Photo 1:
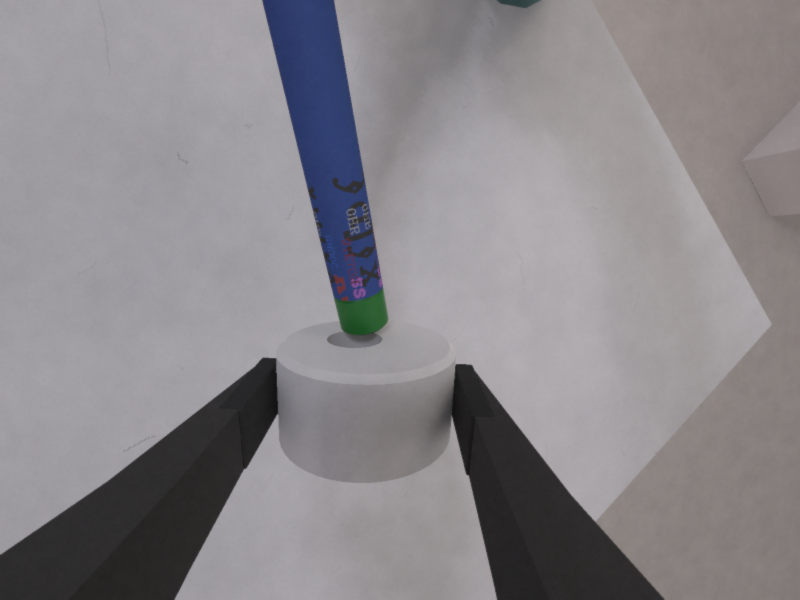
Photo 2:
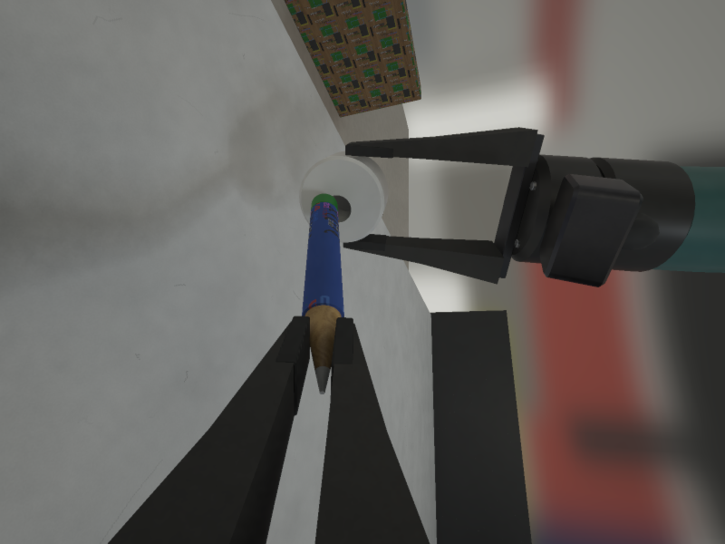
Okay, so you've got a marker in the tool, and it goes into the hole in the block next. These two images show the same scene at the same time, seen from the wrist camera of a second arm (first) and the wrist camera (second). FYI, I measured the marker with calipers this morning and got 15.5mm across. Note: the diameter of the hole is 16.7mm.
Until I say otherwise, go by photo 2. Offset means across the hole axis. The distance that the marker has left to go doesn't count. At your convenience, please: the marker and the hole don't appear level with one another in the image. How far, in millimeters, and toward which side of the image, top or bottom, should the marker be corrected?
Toward the bottom, 3 mm
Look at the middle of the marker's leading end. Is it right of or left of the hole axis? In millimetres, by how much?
7 mm left
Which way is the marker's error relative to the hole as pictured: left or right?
Left
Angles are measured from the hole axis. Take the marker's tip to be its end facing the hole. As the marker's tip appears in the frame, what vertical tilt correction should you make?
Tip tilted down
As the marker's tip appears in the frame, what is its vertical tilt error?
Tip tilted up
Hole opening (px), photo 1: (354, 338)
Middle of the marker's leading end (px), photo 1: (365, 324)
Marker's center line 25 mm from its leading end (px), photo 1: (350, 250)
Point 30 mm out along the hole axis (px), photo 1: (356, 238)
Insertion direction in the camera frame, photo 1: [-0.04, 0.98, 0.21]
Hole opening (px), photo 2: (337, 209)
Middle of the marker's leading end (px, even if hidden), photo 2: (324, 205)
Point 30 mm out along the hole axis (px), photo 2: (324, 224)
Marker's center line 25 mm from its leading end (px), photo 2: (324, 225)
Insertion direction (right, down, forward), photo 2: [0.16, -0.44, 0.89]
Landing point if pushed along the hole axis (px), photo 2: (325, 204)
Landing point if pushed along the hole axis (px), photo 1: (365, 331)
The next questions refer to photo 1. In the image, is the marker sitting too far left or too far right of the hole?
Right
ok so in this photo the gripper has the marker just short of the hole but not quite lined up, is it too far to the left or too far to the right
too far to the right
